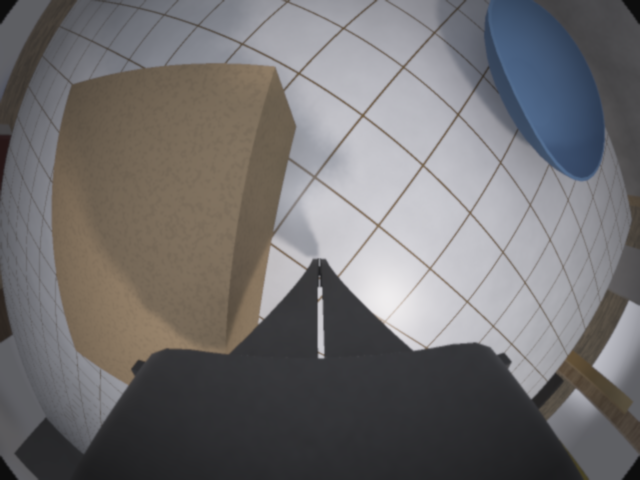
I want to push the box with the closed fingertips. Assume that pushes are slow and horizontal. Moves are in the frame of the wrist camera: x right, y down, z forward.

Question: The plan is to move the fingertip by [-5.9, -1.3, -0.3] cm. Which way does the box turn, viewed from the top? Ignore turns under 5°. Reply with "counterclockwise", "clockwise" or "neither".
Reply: neither

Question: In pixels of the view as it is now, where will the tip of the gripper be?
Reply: [232, 244]

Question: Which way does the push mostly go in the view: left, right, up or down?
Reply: left

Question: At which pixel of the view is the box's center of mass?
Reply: [159, 242]

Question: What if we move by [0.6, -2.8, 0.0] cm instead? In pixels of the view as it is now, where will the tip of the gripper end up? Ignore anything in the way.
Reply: [328, 221]

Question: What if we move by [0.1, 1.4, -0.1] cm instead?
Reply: [320, 284]
